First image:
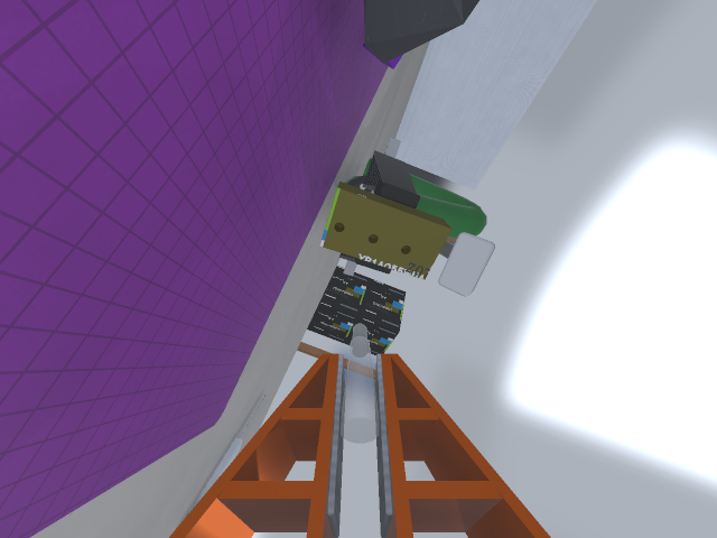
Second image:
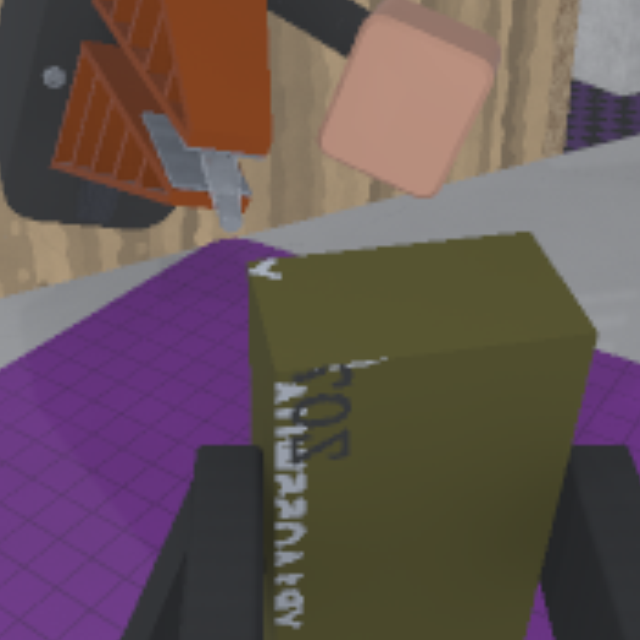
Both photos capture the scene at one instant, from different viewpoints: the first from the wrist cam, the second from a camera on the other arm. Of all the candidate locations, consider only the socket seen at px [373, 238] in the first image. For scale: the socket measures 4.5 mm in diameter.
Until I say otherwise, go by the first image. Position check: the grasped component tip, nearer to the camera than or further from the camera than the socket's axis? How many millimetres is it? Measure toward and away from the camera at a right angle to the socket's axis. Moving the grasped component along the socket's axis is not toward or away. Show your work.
The first image: leading end at [359, 327], socket at [373, 238]
The second image: leading end at [231, 224], socket at [353, 473]
Let g be the gap along the axis, d the offset away from the first image's camera, and s the offset to the right in the first image
s ≈ -6.1 mm
In the first image it looks 24.4 mm out along the axis: 0.35 g + 0.93 d + 0.06 s = 24.4
In the second image it looks 43.7 mm out along the axis: 0.77 g + 0.38 d + 0.51 s = 43.7
Solving: g = 58.5 mm, d = 4.6 mm
Answer: further, 4.6 mm
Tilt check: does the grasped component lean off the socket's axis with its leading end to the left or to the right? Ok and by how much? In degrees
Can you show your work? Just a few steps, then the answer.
Leading end at [359, 327]
30 mm back along its center line: [359, 429]
If it were straight, that would be at [358, 432]
The difference has a component of 1.4 px to the right
At about 5.42 px/mm, that's 1.4 / 5.42 = 0.3 mm
Its tail end leans asin(0.3 / 30) = 1° that way, so its leading end points to the left
Answer: left, 1°
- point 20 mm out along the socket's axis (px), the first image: [375, 256]
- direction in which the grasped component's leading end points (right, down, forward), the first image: [0.00, -0.45, 0.90]
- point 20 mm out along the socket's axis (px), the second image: [318, 358]
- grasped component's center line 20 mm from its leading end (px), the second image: [220, 163]
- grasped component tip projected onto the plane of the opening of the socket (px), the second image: [300, 504]
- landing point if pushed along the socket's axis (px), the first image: [360, 248]
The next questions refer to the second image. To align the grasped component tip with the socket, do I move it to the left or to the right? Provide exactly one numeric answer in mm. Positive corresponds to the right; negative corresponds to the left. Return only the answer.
+7.0
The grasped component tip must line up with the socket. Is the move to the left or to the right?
right
